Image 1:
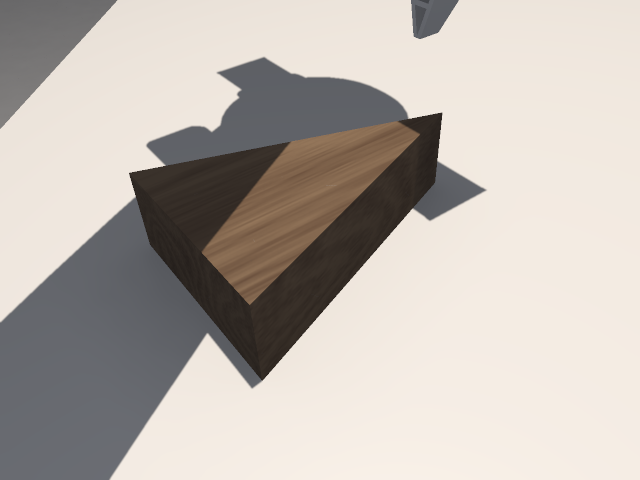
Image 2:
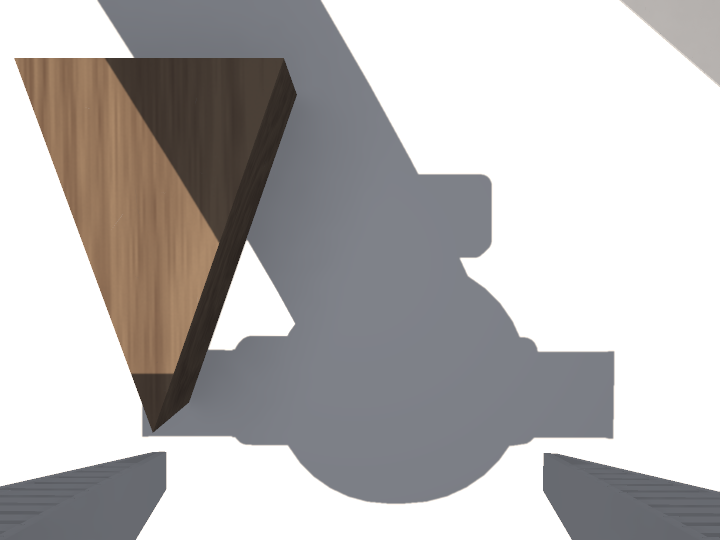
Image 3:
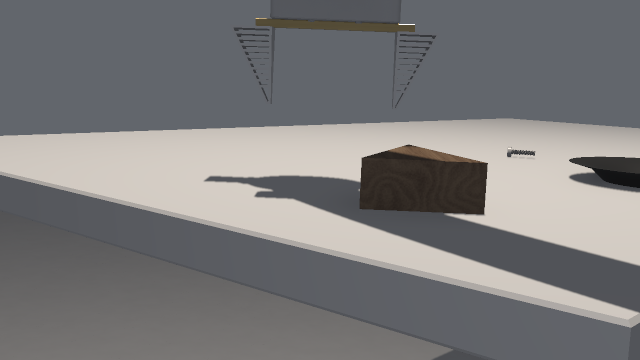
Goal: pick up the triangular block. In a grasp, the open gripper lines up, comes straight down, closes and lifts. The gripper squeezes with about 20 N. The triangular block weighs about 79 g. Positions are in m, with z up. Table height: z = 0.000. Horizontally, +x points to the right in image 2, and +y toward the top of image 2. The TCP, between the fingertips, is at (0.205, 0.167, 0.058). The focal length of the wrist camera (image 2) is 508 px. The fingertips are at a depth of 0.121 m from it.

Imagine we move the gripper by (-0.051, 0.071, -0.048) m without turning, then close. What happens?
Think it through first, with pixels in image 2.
Open fingertips: (64, 196) and (337, 198)
Their height above the table: 0.010 m
Way in: clear.
The fingers overlap it by 0.022 m from their tips.
Width at the pads: 0.056 m
Once gripped, the pads press on it about 20° from head-on.
Weight: about 79 g
Center of mass: (170, 191), 0.001 m horizontally from the middle of where it's gripped
The pads can hold that.
Answer: It's held firmly, and lifts cleanly.

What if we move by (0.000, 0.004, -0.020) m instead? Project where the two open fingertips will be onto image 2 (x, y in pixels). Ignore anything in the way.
(192, 425) and (517, 427)

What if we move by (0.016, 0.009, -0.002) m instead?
(235, 430) and (606, 432)

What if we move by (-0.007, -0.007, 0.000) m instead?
(135, 499) and (512, 500)

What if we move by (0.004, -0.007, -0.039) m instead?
(224, 442) and (509, 443)

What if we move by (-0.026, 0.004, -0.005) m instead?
(68, 446) and (430, 447)
